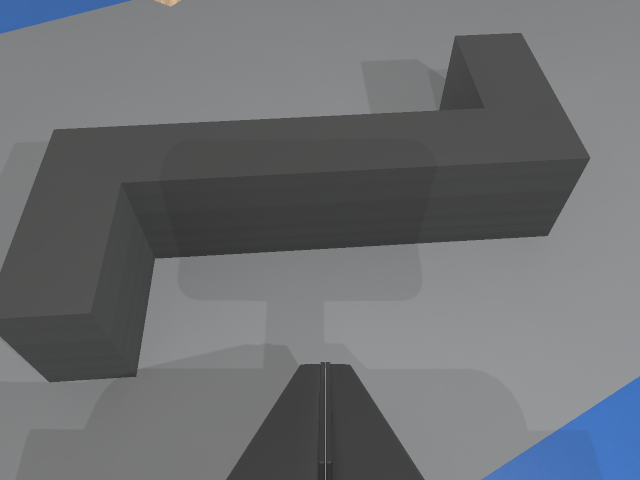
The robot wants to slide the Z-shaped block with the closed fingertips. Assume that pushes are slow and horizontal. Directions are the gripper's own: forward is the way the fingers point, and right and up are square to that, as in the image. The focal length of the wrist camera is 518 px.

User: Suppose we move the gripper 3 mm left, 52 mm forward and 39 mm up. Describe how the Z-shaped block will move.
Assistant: It slides along with almost no turn.

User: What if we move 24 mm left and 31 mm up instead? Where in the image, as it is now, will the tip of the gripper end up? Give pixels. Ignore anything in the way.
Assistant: [211, 238]

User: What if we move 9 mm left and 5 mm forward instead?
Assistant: [285, 360]
